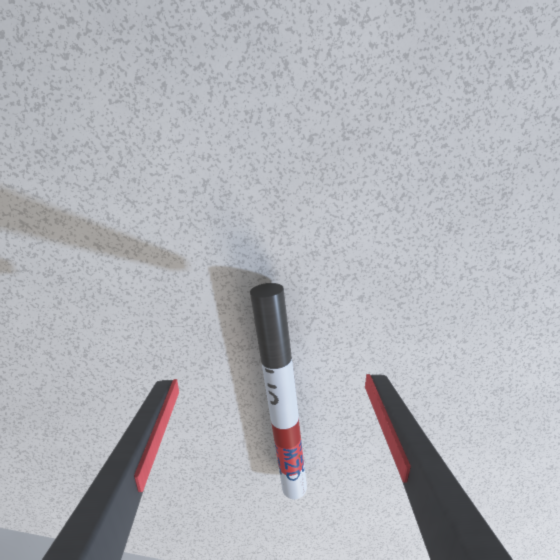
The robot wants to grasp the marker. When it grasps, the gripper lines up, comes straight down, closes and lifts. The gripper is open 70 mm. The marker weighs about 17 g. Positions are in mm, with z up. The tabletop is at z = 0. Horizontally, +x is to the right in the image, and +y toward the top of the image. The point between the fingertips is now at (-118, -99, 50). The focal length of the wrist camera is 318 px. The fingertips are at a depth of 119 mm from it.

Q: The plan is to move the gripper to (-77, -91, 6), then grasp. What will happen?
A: A finger hits the marker on the way in.

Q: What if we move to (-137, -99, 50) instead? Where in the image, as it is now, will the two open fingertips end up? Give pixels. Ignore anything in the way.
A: (126, 385) and (313, 380)

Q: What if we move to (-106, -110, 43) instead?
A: (214, 391) and (384, 387)

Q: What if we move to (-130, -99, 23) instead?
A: (167, 343) and (322, 340)

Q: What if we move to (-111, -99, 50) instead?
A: (196, 383) and (383, 379)
